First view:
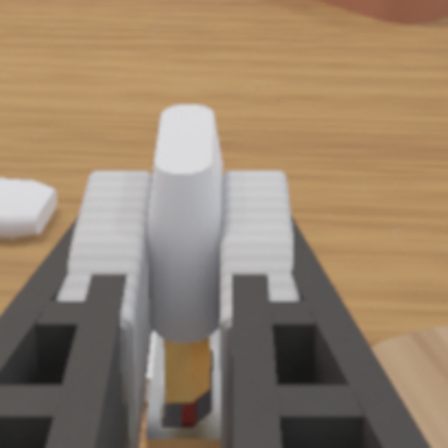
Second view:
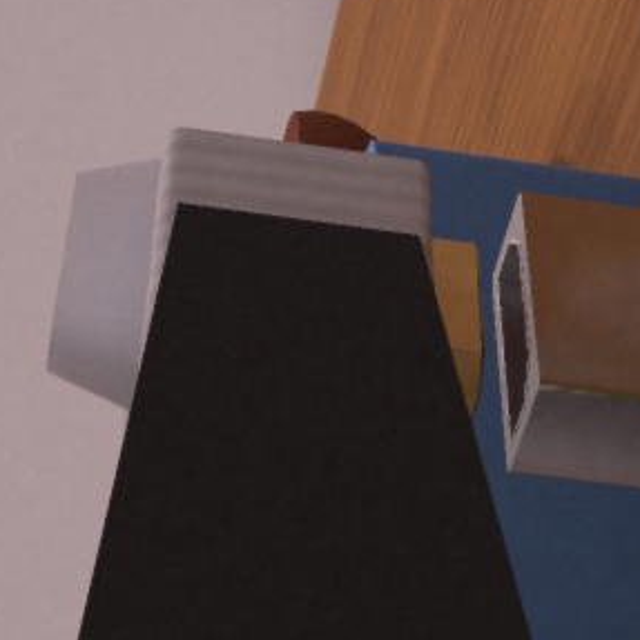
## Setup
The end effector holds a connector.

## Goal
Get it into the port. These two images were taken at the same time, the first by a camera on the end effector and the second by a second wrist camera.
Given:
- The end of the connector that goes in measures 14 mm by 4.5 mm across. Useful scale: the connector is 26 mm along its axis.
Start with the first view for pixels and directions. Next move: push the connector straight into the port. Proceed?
Yes. It's lined up and straight, so guide it straight in.
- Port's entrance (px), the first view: [189, 380]
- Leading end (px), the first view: [189, 360]
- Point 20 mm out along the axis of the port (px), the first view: [187, 214]
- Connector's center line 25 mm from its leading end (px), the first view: [185, 145]
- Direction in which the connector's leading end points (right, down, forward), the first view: [0.01, 0.96, 0.28]
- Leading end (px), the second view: [474, 322]
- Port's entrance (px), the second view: [514, 327]
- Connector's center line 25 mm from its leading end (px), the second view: [78, 269]
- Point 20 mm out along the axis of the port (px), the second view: [200, 286]
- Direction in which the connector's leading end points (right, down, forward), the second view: [0.98, 0.14, 0.11]
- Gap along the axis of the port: 3 mm
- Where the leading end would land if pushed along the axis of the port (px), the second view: [514, 327]
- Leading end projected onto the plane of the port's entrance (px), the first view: [189, 380]
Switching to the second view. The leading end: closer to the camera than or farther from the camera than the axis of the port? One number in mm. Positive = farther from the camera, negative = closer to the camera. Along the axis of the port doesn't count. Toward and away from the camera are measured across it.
0
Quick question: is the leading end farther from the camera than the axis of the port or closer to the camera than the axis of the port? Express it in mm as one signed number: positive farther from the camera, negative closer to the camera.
0
